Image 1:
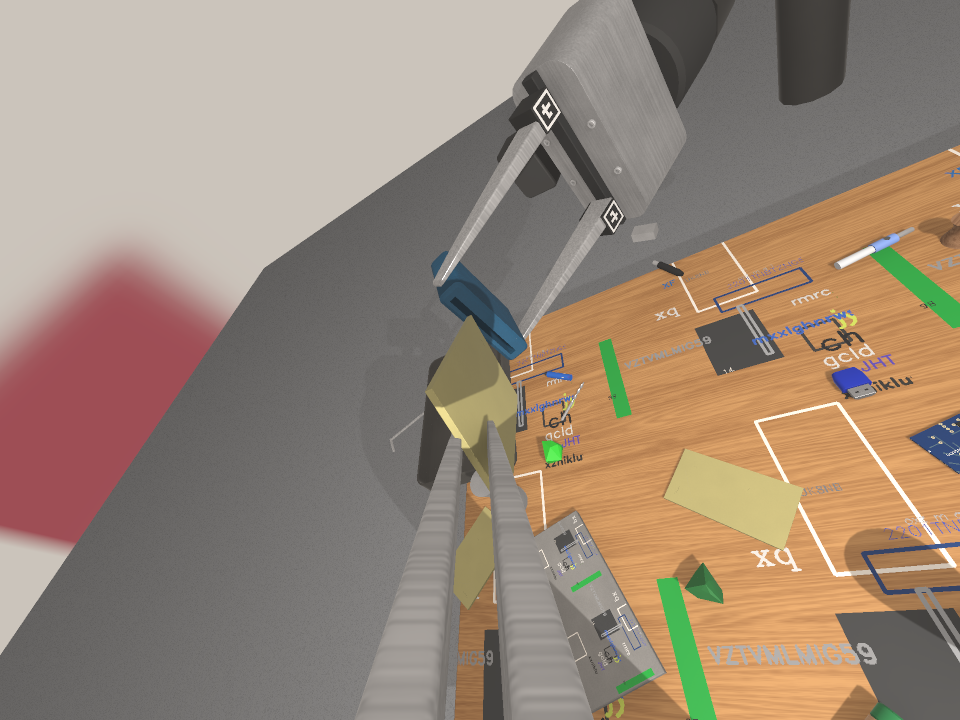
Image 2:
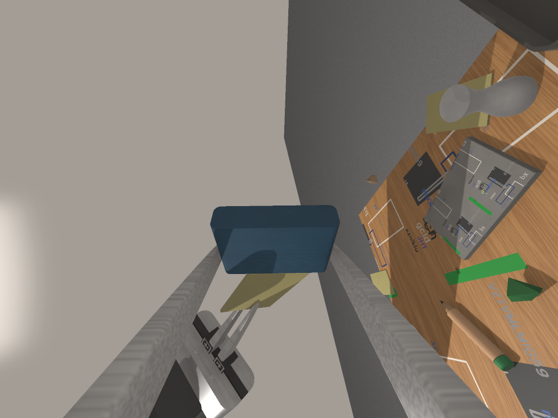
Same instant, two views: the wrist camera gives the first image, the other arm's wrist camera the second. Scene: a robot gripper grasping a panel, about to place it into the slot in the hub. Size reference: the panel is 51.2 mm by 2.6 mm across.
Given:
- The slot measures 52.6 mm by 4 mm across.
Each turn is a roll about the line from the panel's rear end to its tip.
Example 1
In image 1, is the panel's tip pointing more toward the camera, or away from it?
away

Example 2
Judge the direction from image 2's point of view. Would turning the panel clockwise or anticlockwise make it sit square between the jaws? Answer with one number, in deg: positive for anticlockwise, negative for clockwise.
30

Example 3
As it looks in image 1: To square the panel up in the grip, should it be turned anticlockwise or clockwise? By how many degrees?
clockwise, 30°

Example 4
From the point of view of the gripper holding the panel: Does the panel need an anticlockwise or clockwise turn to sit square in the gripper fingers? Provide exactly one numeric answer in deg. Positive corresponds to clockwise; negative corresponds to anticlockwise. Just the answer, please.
30
